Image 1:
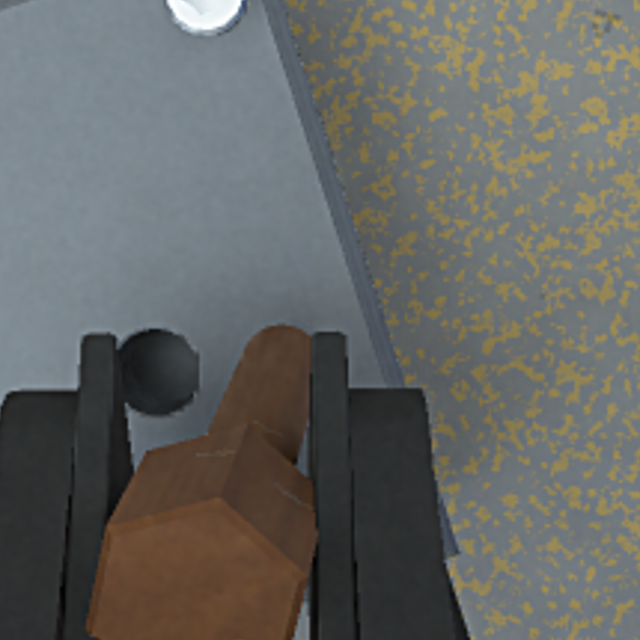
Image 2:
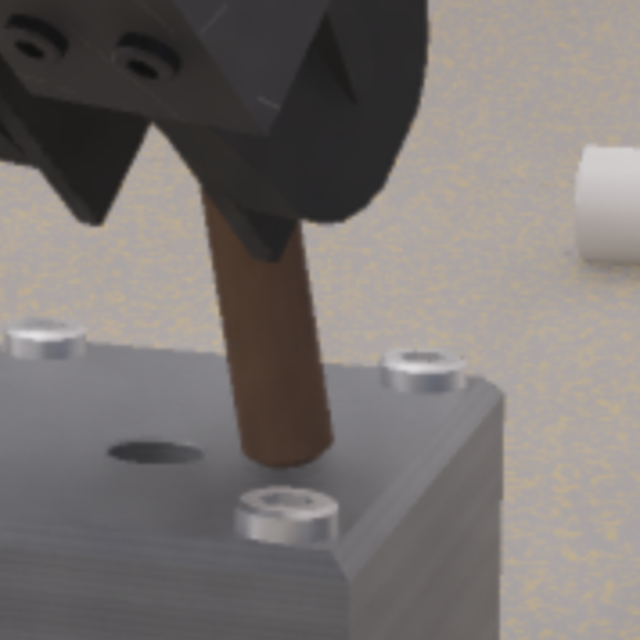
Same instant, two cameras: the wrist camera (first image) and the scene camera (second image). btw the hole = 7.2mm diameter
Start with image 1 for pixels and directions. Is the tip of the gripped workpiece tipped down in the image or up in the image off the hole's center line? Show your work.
Tip at [283, 361]
30 mm back along its center line: [236, 491]
If it were straight, that would be at [264, 400]
The difference has a component of 91.7 px down in the image
At about 15.33 px/mm, that's 91.7 / 15.33 = 6.0 mm
Its rear end leans asin(6.0 / 30) = 12° that way, so its tip points up in the image
Answer: up

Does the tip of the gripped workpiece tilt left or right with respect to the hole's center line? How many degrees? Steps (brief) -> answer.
Tip at [283, 361]
30 mm back along its center line: [236, 491]
If it were straight, that would be at [264, 400]
The difference has a component of 29.0 px left
At about 15.52 px/mm, that's 29.0 / 15.52 = 1.9 mm
Its rear end leans asin(1.9 / 30) = 4° that way, so its tip points right
Answer: right, 4°

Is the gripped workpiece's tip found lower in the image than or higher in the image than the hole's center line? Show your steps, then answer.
Tip at [283, 361], hole at [155, 373]
Gap along the axis ≈ 1.3 mm
Pushed straight in, it lands at [283, 360]
Its miss has a component of 13.4 px up in the image
Scale that way ≈ 12.13 px/mm
Offset = 13.4 / 12.13 = 1.1 mm
Answer: higher

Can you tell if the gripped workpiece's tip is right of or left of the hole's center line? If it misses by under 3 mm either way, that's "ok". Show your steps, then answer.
Tip at [283, 361], hole at [155, 373]
Gap along the axis ≈ 1.3 mm
Pushed straight in, it lands at [283, 360]
Its miss has a component of 128.0 px right
Scale that way ≈ 12.2 px/mm
Offset = 128.0 / 12.2 = 10.5 mm
Answer: right
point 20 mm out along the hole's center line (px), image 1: [124, 398]
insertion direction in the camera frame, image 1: [0.04, -0.13, 0.99]
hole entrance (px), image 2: [156, 450]
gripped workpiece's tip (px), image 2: [289, 454]
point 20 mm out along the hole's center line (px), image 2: [159, 180]
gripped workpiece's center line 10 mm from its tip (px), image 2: [268, 323]
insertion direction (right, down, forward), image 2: [0.01, 0.99, 0.13]
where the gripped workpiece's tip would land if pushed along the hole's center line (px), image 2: [289, 471]
